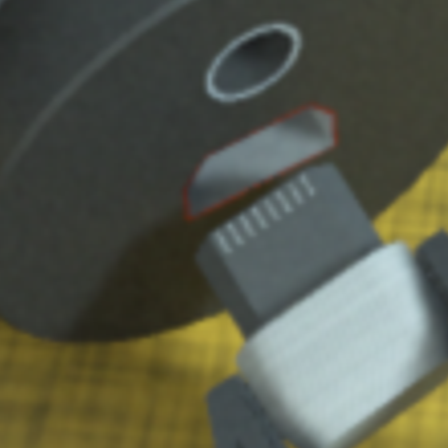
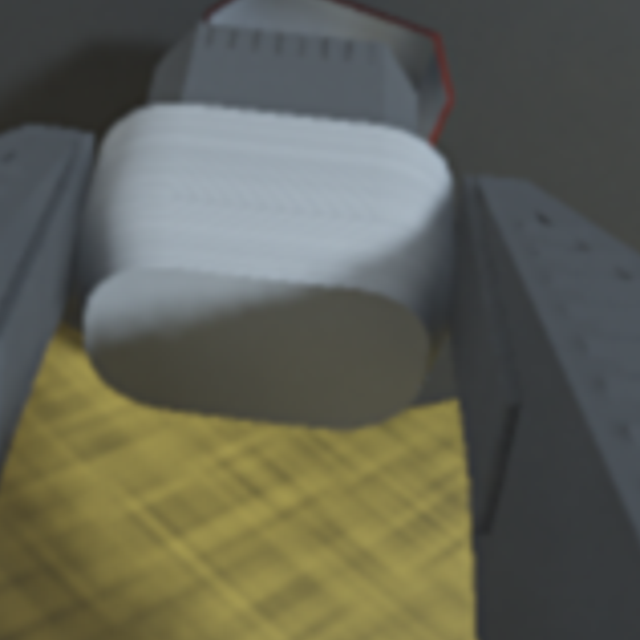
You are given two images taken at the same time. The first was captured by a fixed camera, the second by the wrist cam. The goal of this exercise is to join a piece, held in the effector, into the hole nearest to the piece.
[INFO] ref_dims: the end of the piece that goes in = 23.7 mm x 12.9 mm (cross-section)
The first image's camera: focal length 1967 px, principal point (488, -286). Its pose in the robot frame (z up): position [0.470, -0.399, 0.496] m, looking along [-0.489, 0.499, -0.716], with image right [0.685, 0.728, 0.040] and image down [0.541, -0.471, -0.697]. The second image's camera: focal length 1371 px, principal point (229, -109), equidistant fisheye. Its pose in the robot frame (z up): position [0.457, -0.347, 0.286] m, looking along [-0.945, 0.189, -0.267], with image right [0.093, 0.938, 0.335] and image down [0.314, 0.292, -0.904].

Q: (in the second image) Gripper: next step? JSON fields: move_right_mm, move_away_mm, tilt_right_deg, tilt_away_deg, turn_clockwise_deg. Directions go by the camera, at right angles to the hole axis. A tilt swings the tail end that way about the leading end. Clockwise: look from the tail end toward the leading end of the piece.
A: {"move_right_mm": 3.7, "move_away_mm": 1.1, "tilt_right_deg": 0, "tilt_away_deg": -11, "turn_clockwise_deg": 14}
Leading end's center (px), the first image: (264, 211)
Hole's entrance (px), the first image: (261, 156)
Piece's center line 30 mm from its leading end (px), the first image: (374, 386)
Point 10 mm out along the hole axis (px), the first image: (293, 207)
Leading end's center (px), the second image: (285, 90)
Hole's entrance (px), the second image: (326, 70)
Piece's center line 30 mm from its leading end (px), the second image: (259, 316)
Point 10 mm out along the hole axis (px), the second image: (324, 111)
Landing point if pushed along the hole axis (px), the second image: (289, 56)
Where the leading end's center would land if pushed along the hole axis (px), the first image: (238, 167)
